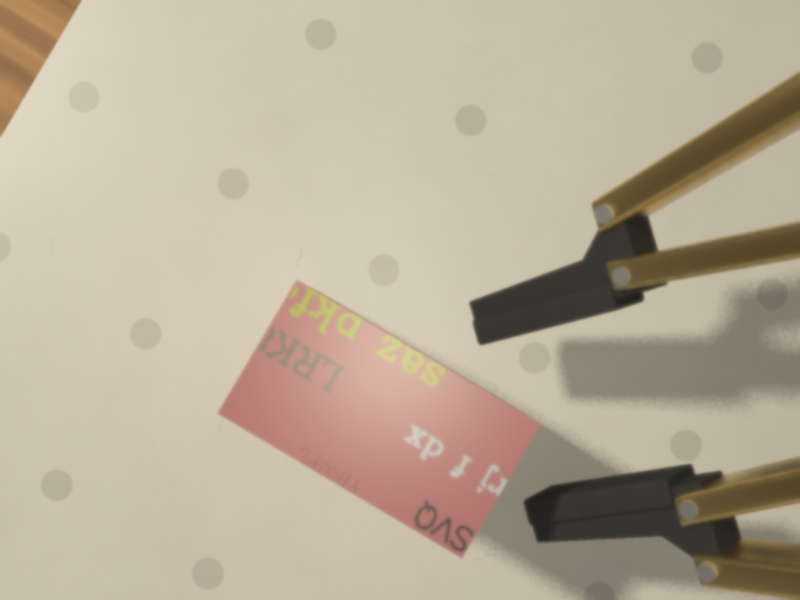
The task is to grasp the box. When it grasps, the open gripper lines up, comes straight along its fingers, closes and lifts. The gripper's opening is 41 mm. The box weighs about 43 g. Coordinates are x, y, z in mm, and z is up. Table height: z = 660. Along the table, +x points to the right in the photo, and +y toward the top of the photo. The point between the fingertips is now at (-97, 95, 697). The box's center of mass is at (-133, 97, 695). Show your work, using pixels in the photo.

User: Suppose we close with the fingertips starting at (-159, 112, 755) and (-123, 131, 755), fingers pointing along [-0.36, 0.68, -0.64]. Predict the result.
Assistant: Open fingertips: (252, 357) and (421, 267)
Their height above the table: 95 mm
Way in: clear.
Between the pads: nothing. They close 26 mm to the side of it.
Answer: The fingers miss it, and close on air.
